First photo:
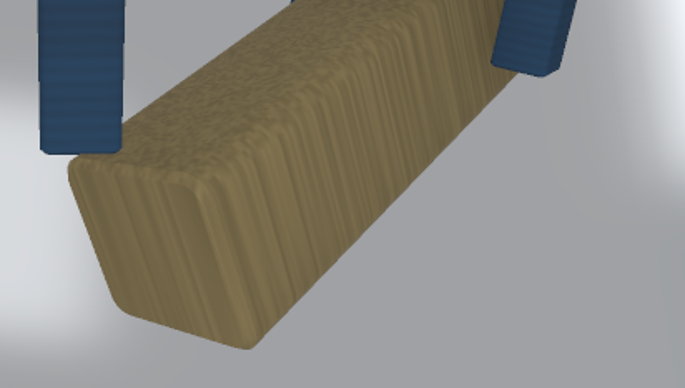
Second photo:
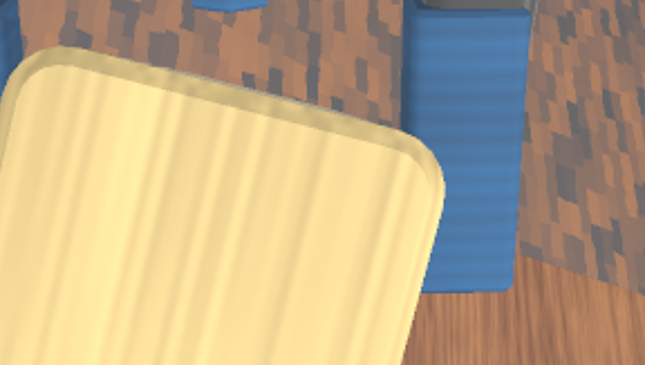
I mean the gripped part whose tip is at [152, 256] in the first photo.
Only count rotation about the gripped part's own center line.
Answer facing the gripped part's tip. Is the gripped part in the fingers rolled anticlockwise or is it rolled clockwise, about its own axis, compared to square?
Anticlockwise
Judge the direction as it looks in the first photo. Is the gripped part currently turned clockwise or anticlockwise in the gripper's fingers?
Anticlockwise
